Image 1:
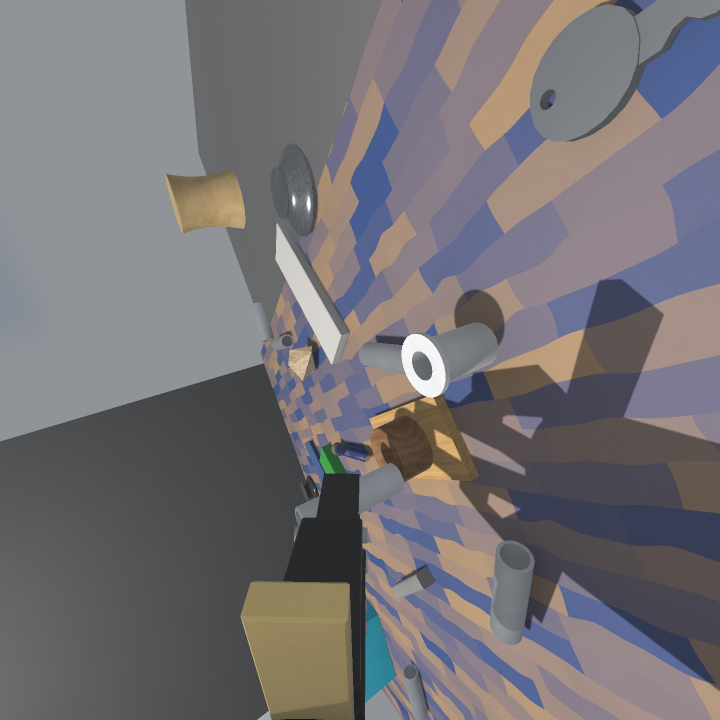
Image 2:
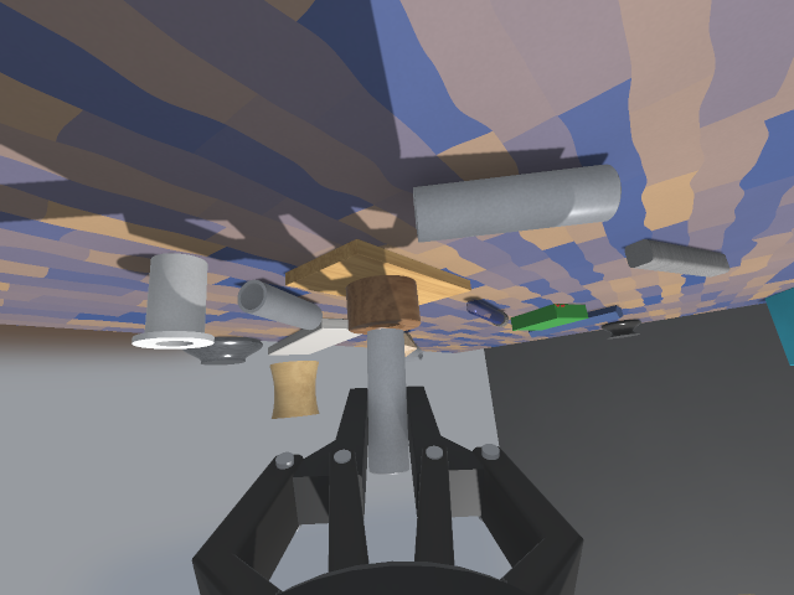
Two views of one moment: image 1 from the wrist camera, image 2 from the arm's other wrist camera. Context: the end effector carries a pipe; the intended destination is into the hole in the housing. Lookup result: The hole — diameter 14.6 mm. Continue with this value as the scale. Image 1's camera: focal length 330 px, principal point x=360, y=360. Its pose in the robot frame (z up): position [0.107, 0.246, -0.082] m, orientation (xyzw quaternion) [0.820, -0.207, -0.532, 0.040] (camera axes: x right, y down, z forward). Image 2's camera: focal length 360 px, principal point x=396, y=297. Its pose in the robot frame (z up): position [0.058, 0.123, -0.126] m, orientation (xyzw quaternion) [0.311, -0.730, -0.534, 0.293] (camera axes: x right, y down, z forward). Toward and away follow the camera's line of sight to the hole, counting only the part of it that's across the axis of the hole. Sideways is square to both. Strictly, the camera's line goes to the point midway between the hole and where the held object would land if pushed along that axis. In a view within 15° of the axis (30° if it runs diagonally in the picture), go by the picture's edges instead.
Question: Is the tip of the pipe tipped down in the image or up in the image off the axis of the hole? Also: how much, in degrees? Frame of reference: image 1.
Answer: 2° down

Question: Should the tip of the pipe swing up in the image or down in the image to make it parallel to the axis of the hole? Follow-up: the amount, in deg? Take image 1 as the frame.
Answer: 2° up

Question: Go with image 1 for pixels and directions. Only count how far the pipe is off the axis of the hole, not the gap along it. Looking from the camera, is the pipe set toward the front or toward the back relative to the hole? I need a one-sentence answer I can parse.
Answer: It is set toward the front.
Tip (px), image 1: x=395, y=477
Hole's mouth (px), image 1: x=385, y=456
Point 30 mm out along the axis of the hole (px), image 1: x=335, y=481
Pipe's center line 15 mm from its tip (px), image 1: x=369, y=490
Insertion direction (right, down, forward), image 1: [0.86, -0.29, 0.43]
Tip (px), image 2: x=385, y=332
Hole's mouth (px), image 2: x=384, y=327
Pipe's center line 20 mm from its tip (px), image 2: x=386, y=385
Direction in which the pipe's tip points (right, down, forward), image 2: [-0.04, -0.96, 0.27]
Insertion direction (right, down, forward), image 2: [-0.10, -0.96, 0.26]
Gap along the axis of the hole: 4.2 mm
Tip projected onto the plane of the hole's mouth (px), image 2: x=384, y=321
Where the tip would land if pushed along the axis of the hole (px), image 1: x=402, y=473

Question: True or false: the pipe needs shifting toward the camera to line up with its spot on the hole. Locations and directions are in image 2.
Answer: False
